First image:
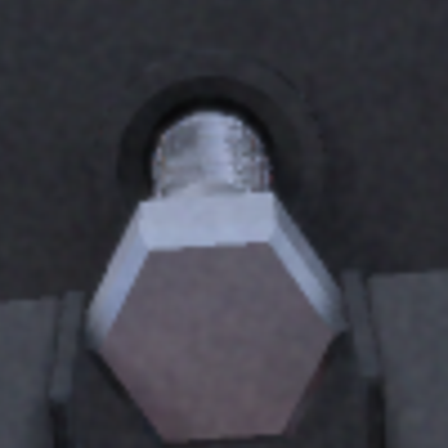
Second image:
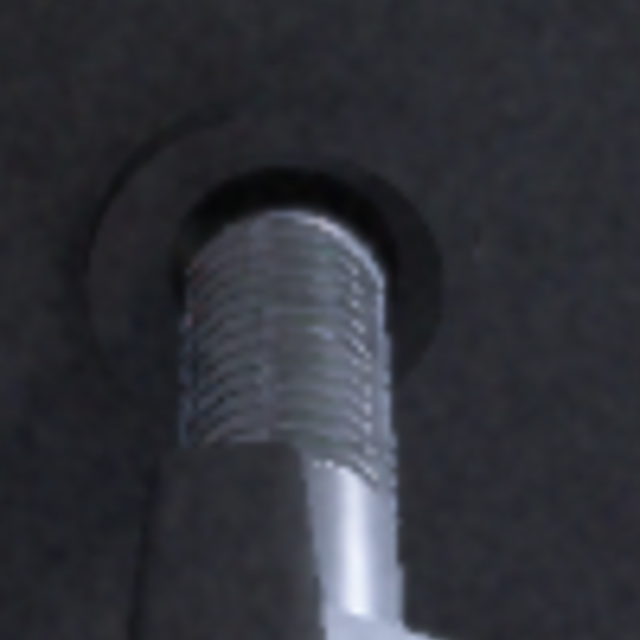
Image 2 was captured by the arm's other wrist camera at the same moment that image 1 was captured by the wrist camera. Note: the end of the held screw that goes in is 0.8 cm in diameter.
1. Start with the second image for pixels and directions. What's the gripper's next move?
It's lined up and straight, so guide it straight in.
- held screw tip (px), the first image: (210, 169)
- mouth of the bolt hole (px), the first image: (210, 168)
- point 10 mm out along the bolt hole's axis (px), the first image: (211, 210)
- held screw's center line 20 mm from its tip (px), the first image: (213, 260)
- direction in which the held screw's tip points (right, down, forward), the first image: [-0.02, -0.40, 0.92]
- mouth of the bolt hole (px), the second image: (284, 292)
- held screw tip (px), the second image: (283, 294)
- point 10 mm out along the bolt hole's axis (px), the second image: (286, 438)
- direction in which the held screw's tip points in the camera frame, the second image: [-0.02, -0.68, 0.74]
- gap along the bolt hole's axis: 0.2 mm
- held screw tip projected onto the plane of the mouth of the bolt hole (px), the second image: (283, 292)
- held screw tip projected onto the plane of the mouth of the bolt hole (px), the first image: (210, 168)
